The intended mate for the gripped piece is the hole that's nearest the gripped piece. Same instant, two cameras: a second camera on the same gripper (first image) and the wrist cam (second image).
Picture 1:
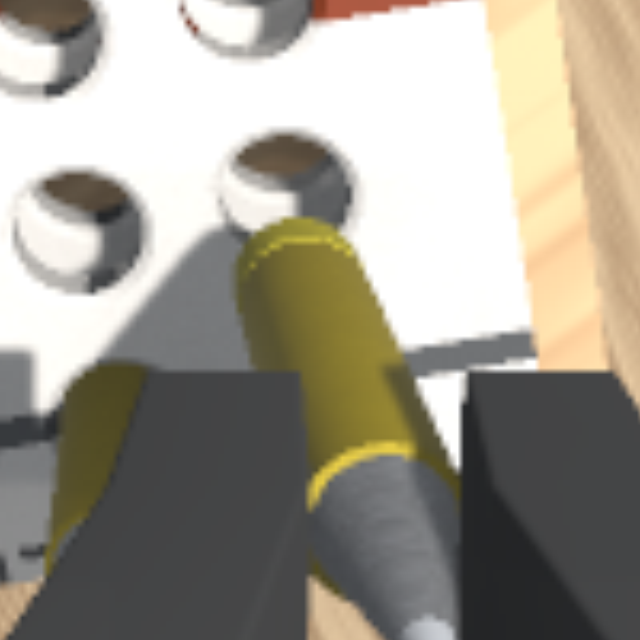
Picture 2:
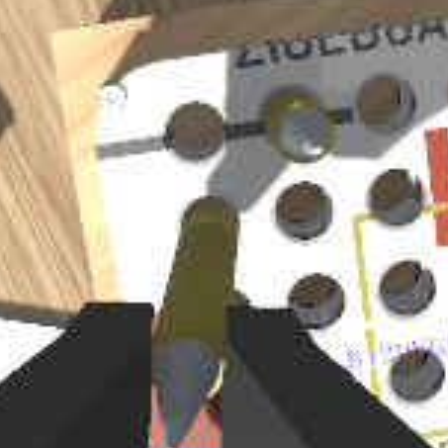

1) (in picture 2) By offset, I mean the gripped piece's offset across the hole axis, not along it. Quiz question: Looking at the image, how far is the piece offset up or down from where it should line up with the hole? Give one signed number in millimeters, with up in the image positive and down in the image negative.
+1 mm

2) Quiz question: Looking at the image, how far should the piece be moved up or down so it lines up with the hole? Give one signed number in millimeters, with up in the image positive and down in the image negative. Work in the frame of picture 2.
-1 mm

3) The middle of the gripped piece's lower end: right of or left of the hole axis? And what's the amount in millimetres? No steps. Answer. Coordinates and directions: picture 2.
0 mm

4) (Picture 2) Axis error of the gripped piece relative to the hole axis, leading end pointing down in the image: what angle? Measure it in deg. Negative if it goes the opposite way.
-7

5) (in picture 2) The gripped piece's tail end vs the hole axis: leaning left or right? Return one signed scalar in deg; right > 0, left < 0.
-4
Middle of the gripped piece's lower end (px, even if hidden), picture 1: [296, 277]
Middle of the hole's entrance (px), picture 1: [285, 201]
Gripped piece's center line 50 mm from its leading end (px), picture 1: [364, 470]
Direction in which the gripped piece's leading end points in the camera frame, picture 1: [-0.06, -0.35, 0.94]
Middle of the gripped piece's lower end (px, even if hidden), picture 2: [209, 237]
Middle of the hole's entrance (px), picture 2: [210, 225]
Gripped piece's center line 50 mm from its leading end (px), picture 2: [190, 339]
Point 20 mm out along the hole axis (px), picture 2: [211, 245]
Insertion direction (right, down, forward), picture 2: [0.02, -0.26, 0.96]
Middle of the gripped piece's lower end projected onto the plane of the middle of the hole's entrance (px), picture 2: [208, 221]
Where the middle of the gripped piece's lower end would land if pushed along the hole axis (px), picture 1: [290, 210]
